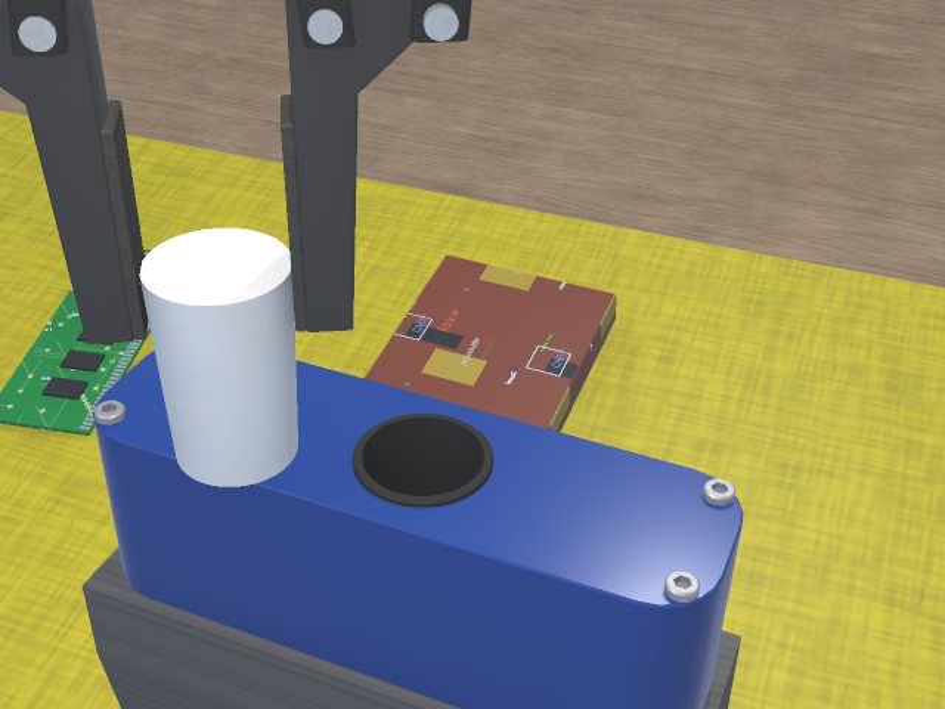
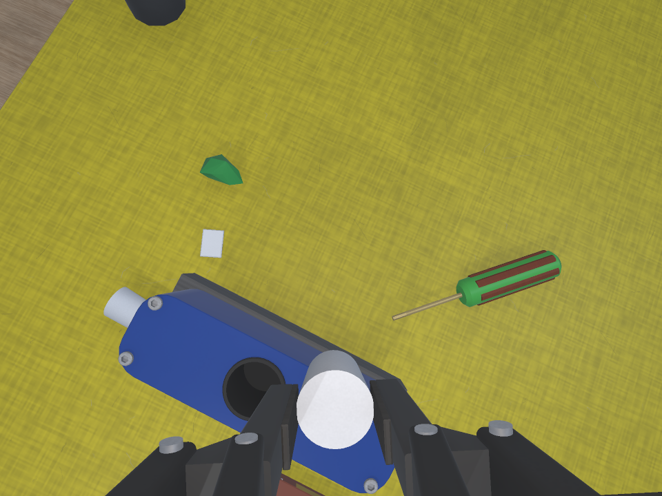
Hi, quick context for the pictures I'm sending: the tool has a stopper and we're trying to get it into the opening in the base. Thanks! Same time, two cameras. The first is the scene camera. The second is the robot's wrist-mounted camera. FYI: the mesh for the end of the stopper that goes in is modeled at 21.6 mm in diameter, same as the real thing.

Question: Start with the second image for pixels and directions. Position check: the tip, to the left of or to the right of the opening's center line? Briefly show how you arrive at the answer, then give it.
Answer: Tip at x=333, y=377, opening at x=253, y=389
Gap along the axis ≈ 9.2 mm
Pushed straight in, it lands at x=333, y=371
Its miss has a component of 70.8 px to the right
Scale that way ≈ 2.53 px/mm
Offset = 70.8 / 2.53 = 28.0 mm
So: Right
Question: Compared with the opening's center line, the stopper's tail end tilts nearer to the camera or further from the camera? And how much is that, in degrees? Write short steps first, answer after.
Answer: Tip at x=333, y=377
30 mm back along its center line: x=334, y=403
If it were straight, that would be at x=334, y=403
The difference has a component of 0.3 px further from the camera
At about 3.32 px/mm, that's 0.3 / 3.32 = 0.1 mm
Its tail end leans asin(0.1 / 30) = 0° that way
So: 0°
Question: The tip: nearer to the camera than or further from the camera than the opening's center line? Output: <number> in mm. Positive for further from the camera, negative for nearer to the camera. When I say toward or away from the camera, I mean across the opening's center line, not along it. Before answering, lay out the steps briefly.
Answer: The second image: tip at x=333, y=377, opening at x=253, y=389
The first image: tip at x=237, y=447, opening at x=423, y=455
Let g be the gap along the axis, d the offset away from the second image's camera, and s the offset to the right in the second image
s ≈ 28.0 mm
In the second image it looks -18.2 mm out along the axis: 0.32 g + 0.92 d - 0.23 s = -18.2
In the first image it looks 1.5 mm out along the axis: 0.77 g + 0.62 d + 0.16 s = 1.5
Solving: g = 8.9 mm, d = -15.9 mm
So: -15.9
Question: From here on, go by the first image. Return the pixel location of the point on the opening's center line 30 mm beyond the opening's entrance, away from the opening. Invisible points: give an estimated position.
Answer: x=422, y=314
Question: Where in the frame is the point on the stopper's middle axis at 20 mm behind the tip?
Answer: x=226, y=349
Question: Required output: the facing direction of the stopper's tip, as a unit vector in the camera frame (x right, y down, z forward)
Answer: [-0.02, 0.82, 0.57]
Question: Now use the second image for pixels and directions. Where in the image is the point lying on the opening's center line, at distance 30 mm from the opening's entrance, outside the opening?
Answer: x=237, y=416
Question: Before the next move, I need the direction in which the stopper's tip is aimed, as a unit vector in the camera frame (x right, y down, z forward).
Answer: [-0.01, 0.03, 1.00]
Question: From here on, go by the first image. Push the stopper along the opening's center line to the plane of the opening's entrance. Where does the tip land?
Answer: x=242, y=488
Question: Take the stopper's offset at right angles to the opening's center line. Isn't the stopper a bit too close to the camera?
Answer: Yes
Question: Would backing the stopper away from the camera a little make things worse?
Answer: No
